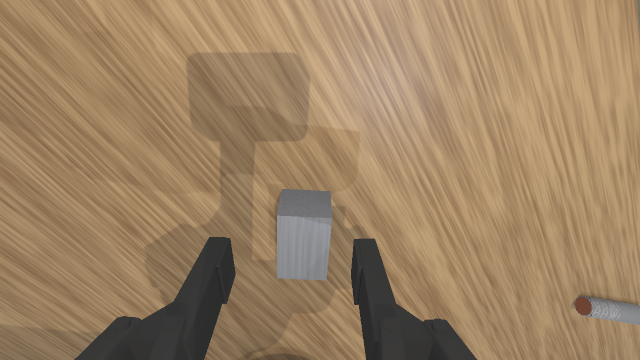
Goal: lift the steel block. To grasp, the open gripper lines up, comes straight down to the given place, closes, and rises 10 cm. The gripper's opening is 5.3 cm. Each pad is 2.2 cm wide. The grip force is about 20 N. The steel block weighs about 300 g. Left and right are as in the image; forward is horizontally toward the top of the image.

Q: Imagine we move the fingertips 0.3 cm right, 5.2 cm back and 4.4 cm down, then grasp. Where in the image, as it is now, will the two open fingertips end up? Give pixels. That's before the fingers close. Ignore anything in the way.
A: [264, 270] and [347, 270]

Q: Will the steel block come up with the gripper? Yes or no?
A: Yes

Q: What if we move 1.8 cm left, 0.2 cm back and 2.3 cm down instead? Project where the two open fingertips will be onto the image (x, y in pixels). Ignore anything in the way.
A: [210, 227] and [313, 228]

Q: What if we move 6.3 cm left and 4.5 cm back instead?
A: [121, 322] and [225, 323]
